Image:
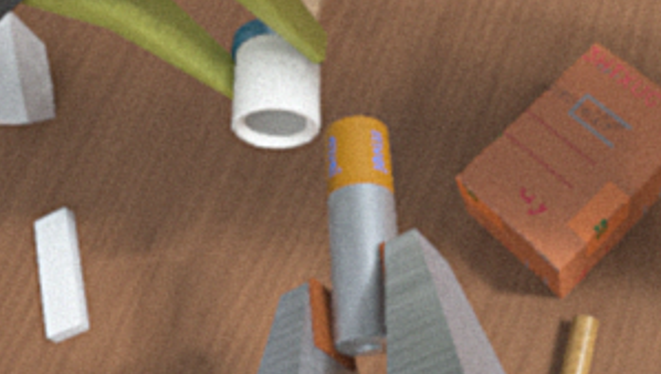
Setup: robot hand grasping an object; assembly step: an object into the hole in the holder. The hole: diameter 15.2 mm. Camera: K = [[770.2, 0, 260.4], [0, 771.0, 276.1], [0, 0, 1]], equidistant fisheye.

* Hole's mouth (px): (275, 128)
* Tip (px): (355, 132)
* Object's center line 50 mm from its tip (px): (369, 346)
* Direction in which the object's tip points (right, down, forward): [0.00, -0.92, 0.38]
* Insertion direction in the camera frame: [0.04, -0.95, 0.31]
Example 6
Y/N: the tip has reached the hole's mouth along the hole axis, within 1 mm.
No
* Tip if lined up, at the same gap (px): (274, 151)
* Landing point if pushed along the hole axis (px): (355, 109)
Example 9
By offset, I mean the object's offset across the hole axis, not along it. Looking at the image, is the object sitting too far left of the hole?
No
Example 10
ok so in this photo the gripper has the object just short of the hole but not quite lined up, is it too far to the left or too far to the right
too far to the right
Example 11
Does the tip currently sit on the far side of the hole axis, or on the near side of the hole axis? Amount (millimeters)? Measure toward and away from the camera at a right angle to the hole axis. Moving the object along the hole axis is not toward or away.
Near side, 10 mm
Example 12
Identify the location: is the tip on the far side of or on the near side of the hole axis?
Near side
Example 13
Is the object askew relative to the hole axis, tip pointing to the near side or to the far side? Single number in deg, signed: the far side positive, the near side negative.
4
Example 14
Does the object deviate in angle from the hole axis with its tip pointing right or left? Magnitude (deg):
Left, 3°
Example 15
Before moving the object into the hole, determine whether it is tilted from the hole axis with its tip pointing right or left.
Left
